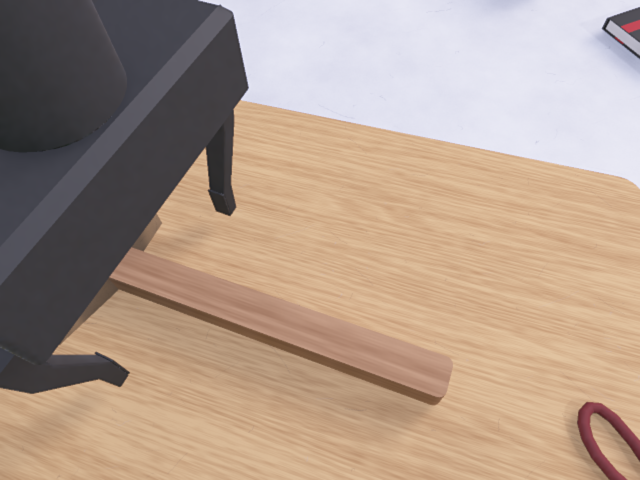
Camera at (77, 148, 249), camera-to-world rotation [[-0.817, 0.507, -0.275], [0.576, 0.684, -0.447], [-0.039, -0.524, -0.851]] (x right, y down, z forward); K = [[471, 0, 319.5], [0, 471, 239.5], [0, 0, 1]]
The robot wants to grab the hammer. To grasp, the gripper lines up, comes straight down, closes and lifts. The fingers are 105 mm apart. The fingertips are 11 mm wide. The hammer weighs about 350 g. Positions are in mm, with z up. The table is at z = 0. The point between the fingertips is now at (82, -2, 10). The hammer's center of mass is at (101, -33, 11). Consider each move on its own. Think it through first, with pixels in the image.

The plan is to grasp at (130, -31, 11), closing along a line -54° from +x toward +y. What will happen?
Open fingertips: (3, 267) and (159, 318)
Their height above the table: 11 mm
Way in: clear.
The fingers overlap it by 12 mm from their tips.
Width at the pads: 19 mm
Once gripped, the pads press on it about 15° from head-on.
Weight: about 350 g
Center of mass: (125, 262), 29 mm horizontally from the middle of where it's gripped
The pads can hold that.
Answer: It's held firmly, and lifts cleanly.

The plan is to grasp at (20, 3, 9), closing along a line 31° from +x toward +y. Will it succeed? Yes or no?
Open fingertips: (232, 310) and (310, 173)
Their height above the table: 9 mm
Way in: a finger hits the hammer at (221, 301).
Answer: No
